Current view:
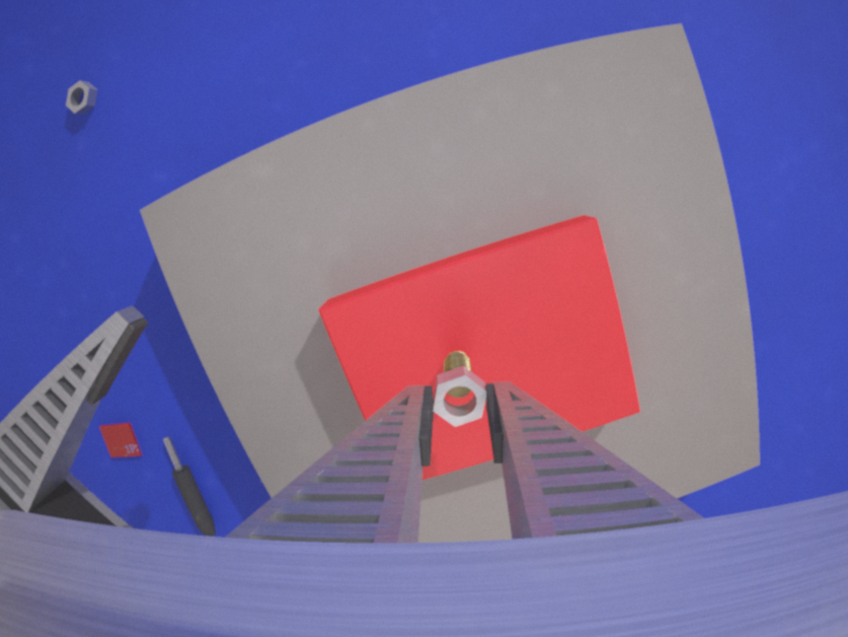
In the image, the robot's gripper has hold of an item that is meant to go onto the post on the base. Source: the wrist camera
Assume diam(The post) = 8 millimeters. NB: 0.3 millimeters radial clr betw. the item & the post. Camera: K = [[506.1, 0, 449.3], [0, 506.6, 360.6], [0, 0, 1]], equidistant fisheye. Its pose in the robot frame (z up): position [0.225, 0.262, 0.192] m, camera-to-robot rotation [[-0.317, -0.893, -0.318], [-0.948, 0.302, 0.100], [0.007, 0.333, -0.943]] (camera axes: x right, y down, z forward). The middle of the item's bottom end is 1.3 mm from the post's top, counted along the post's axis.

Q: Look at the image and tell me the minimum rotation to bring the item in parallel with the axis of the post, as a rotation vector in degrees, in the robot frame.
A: [-1, 2, 0]

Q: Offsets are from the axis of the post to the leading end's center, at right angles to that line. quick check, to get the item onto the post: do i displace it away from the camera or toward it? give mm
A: toward the camera, 1 mm

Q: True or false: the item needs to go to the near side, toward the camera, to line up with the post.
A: True

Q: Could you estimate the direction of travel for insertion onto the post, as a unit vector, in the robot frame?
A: [0.00, 0.00, -1.00]

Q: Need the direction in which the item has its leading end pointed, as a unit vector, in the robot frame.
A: [0.04, 0.02, -1.00]

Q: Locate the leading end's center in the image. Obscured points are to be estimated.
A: (458,390)

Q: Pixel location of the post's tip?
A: (458,385)

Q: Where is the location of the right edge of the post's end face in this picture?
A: (472,384)

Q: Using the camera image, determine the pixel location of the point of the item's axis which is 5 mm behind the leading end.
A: (459,398)

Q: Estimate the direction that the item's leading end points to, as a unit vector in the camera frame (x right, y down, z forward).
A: [-0.04, -0.36, 0.93]

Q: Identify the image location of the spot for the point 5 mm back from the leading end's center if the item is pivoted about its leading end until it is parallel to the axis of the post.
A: (459,398)

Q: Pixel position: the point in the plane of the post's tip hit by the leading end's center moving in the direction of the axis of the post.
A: (458,388)
